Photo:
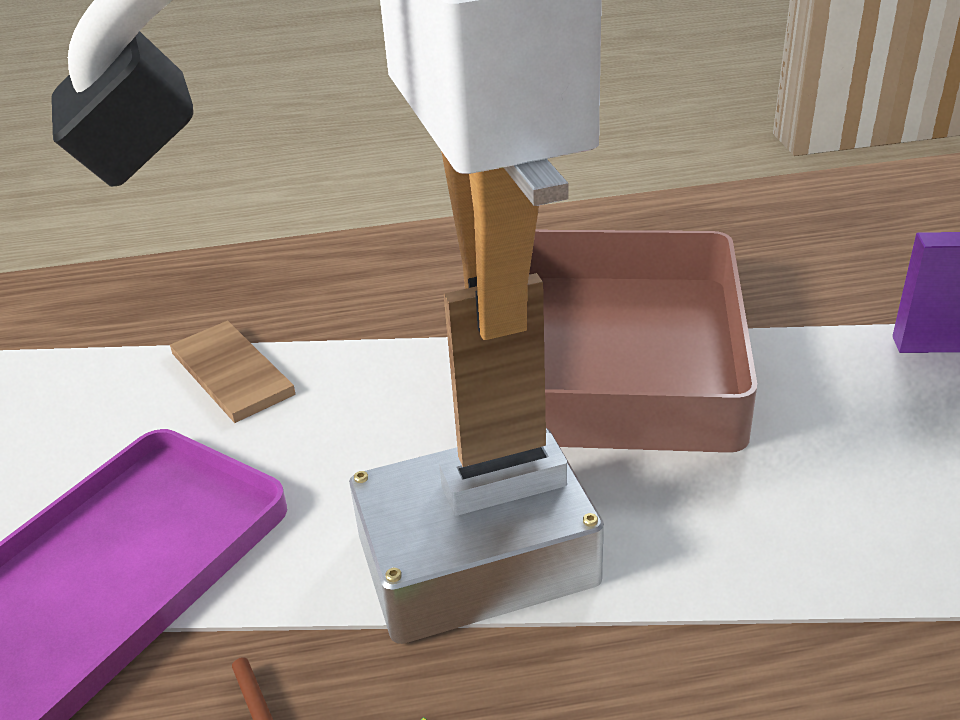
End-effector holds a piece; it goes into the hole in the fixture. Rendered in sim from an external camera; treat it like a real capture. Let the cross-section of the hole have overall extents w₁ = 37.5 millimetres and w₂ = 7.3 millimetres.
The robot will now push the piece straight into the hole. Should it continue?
Yes. It's lined up and straight, so guide it straight in.
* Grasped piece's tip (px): (502, 451)
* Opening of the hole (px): (502, 461)
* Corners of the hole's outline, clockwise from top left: (458, 467), (541, 445), (547, 456), (463, 478)
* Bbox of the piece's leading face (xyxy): [458, 436, 546, 467]
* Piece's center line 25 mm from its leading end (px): (499, 406)
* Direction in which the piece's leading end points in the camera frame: [0.05, 0.80, 0.60]
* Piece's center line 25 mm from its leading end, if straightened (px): (499, 405)
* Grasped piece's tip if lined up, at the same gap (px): (502, 451)
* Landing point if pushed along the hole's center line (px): (502, 461)
